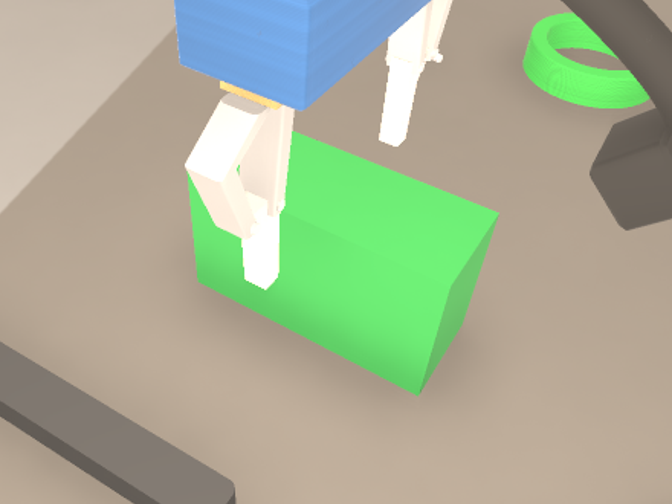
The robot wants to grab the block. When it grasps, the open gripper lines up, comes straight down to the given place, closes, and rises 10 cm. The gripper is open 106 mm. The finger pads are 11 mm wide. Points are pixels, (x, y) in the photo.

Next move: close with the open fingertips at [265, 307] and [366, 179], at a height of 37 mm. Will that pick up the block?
Yes
